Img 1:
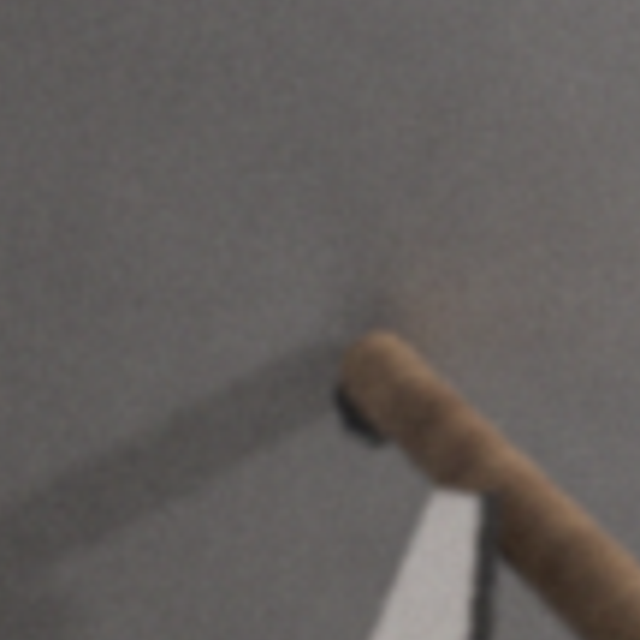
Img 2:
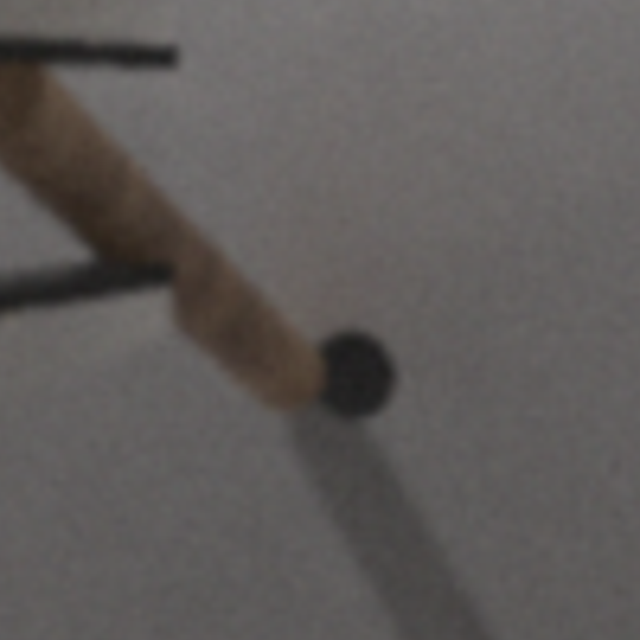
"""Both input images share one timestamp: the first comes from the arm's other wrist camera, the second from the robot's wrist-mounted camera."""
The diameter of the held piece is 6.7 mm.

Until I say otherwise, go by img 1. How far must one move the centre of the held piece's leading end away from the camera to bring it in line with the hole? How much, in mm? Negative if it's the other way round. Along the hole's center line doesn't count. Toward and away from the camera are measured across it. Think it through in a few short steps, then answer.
Img 1: leading end at [375, 369], hole at [373, 407]
Img 2: leading end at [286, 375], hole at [351, 375]
Let g be the gap along the axis, d the offset away from img 1's camera, and s the offset to the right in img 1
s ≈ -0.7 mm
In img 1 it looks -3.3 mm out along the axis: 0.33 g + 0.95 d + 0.01 s = -3.3
In img 2 it looks 5.2 mm out along the axis: 0.33 g - 0.8 d - 0.5 s = 5.2
Solving: g = 3.4 mm, d = -4.7 mm
Answer: 4.7

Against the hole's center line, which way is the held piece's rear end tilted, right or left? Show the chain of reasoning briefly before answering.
Leading end at [375, 369]
50 mm back along its center line: [606, 601]
If it were straight, that would be at [317, 596]
The difference has a component of 284.8 px right
At about 14.77 px/mm, that's 284.8 / 14.77 = 19.3 mm
Its rear end leans asin(19.3 / 50) = 23° that way, so its leading end points left
Answer: right
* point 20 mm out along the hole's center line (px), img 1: [354, 484]
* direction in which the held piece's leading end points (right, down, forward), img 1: [-0.36, -0.29, 0.89]
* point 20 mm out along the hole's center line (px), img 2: [271, 404]
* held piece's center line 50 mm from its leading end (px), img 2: [59, 154]
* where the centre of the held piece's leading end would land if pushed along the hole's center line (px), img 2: [299, 370]
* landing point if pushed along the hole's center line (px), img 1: [377, 357]

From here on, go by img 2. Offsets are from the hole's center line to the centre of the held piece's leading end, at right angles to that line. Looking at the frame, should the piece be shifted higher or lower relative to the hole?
Lower
